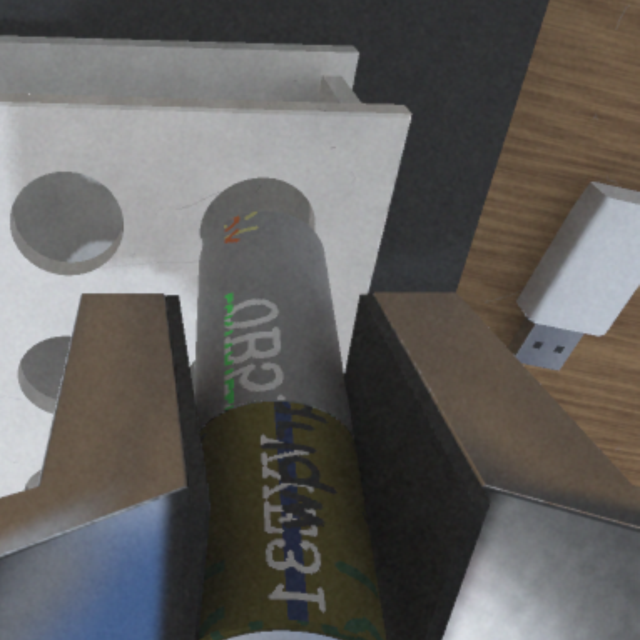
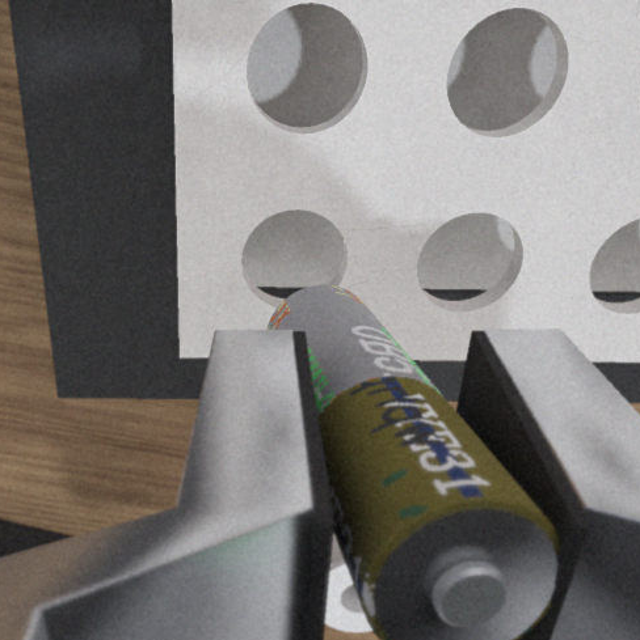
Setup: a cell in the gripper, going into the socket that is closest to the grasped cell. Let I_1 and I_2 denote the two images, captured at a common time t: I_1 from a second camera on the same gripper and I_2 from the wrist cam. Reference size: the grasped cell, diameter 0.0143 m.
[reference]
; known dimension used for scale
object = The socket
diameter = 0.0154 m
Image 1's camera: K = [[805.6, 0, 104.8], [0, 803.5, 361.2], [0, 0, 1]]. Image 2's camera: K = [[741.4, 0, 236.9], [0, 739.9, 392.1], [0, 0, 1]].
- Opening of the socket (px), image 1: (257, 231)
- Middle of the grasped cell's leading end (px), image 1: (261, 262)
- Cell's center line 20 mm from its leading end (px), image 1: (268, 382)
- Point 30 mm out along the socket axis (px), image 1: (294, 360)
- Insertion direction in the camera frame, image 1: [0.03, -0.58, 0.81]
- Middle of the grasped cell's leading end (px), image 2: (319, 337)
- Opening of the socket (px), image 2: (294, 261)
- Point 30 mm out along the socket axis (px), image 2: (317, 363)
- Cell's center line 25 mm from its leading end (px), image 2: (370, 424)
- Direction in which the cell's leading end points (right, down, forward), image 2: [-0.10, -0.41, 0.91]
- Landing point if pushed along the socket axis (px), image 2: (307, 287)
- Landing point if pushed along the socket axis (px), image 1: (245, 203)
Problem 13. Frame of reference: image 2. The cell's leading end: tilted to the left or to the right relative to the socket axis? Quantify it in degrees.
Left, 6 degrees
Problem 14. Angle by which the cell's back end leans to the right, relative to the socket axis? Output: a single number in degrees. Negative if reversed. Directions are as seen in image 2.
6
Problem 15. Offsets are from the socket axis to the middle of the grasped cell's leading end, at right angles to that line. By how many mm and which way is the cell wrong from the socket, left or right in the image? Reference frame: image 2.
1 mm right
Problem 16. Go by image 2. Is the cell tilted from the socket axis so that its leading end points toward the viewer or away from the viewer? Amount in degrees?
Away, 6 degrees
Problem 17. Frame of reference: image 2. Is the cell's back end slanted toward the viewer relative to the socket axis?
Yes
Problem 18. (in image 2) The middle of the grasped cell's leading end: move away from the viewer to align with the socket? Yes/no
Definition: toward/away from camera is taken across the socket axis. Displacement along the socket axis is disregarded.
No
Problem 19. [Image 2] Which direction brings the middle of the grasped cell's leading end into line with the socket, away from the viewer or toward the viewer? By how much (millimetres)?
Toward, 4 mm
